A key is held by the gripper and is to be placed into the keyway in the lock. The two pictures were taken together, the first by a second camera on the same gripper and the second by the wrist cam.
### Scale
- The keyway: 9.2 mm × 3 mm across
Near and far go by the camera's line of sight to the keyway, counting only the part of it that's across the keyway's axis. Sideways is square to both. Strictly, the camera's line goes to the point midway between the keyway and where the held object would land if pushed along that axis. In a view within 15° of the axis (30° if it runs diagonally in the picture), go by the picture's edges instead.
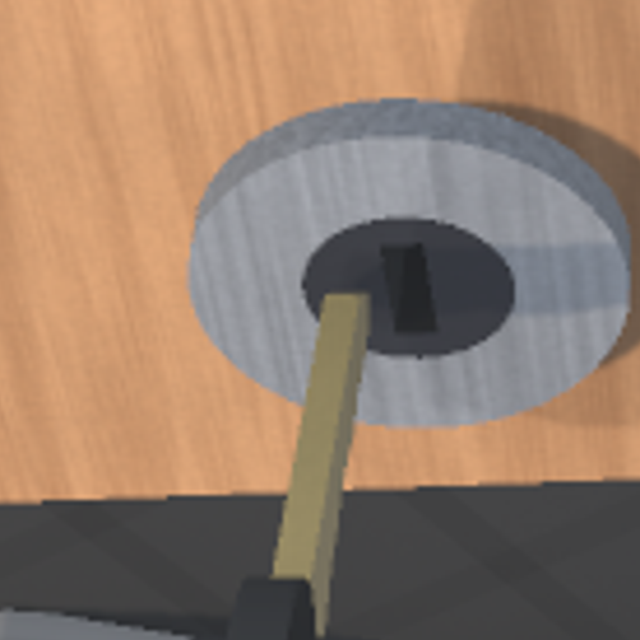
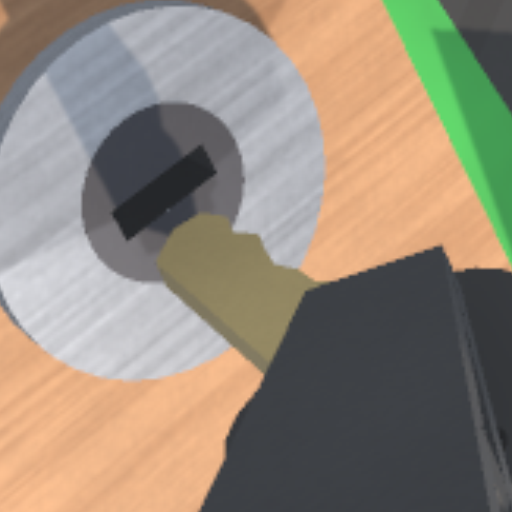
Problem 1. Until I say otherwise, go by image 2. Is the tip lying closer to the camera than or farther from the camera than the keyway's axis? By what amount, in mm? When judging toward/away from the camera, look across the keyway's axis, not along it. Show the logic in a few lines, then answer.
Image 2: tip at [191, 233], keyway at [164, 192]
Image 1: tip at [351, 306], keyway at [409, 289]
Let g be the gap along the axis, d the offset away from image 2's camera, and s the offset downward in image 2
s ≈ 1.7 mm
In image 2 it looks 3.6 mm out along the axis: 0.49 g + 0.87 d - 0.01 s = 3.6
In image 1 it looks 1.4 mm out along the axis: 0.78 g + 0.39 d - 0.49 s = 1.4
Solving: g = 1.1 mm, d = 3.5 mm
Answer: farther, 3.5 mm
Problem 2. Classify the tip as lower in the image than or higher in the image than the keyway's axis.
lower
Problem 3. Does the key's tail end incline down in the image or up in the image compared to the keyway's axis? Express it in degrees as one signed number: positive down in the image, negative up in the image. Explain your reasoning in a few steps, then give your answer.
Tip at [191, 233]
10 mm back along its center line: [242, 274]
If it were straight, that would be at [248, 266]
The difference has a component of 9.7 px down in the image
At about 13.6 px/mm, that's 9.7 / 13.6 = 0.7 mm
Its tail end leans asin(0.7 / 10) = 4° that way, so its tip points up in the image
Answer: +4
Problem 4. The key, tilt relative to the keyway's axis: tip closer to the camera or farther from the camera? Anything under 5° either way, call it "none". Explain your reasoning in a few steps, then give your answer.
If it were straight, the key would be seen about 30° from end-on
It's seen about 30° from end-on
Its tail end leans 30 - 30 = 0°
Answer: none
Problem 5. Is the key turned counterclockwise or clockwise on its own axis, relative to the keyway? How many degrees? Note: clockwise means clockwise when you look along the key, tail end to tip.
clockwise, 4°
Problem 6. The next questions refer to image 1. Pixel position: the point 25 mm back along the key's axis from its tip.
[295, 626]
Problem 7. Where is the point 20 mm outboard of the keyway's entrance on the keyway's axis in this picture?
[380, 550]
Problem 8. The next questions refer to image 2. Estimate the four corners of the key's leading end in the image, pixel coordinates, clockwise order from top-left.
[173, 229], [200, 212], [210, 236], [183, 253]
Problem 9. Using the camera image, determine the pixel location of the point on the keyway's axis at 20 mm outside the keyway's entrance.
[281, 257]
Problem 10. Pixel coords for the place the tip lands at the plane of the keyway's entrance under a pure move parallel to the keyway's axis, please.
[185, 229]
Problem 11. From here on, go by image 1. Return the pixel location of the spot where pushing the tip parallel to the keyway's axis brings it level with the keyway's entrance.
[353, 291]
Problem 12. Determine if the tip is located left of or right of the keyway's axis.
left
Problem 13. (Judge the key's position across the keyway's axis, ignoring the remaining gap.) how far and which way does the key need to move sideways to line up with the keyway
3.8 mm right
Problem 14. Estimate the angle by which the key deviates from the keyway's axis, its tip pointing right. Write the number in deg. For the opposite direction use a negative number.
+2
